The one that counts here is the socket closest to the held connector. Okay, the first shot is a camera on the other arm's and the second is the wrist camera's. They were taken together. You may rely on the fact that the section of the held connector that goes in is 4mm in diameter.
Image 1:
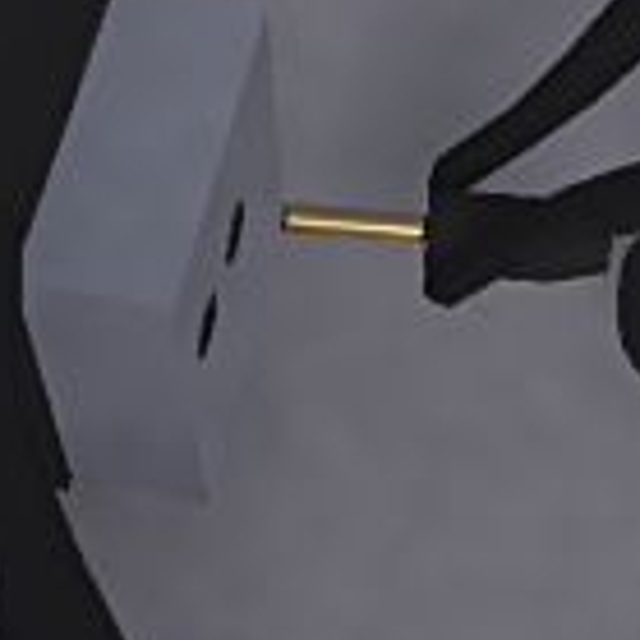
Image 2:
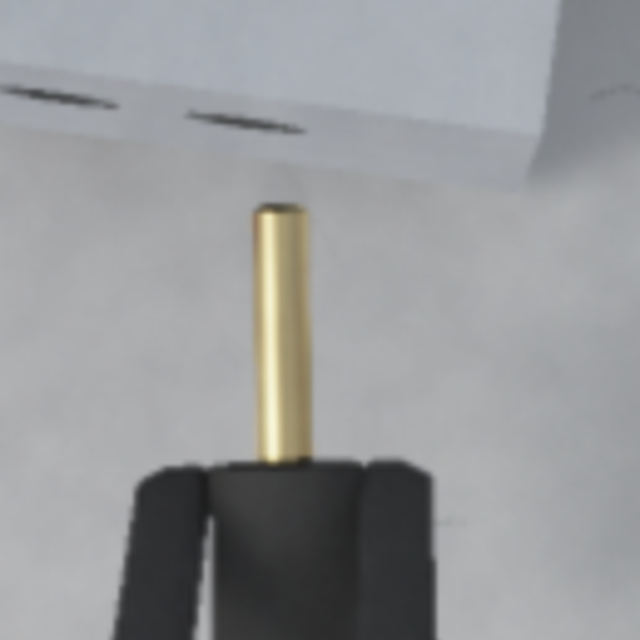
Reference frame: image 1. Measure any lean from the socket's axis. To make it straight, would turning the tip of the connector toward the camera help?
No

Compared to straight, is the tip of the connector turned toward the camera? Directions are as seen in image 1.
Yes

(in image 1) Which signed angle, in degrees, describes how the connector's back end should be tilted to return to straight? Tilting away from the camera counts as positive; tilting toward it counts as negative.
-7°

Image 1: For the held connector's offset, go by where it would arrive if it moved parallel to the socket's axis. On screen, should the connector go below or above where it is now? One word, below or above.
below

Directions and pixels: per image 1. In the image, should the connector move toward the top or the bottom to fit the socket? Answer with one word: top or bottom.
bottom

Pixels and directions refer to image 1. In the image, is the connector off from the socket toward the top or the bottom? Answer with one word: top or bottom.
top

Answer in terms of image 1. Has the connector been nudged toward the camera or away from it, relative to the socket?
Away from it

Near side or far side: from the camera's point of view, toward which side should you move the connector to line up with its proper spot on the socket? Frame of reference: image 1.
Near side

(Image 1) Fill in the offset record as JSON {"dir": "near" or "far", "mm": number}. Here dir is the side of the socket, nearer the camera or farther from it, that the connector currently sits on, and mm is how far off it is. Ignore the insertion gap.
{"dir": "far", "mm": 1.2}

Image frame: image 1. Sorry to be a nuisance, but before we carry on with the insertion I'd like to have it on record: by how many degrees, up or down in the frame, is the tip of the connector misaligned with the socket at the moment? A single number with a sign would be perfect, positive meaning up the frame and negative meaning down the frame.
-7°

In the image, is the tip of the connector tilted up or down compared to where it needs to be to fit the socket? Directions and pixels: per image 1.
down
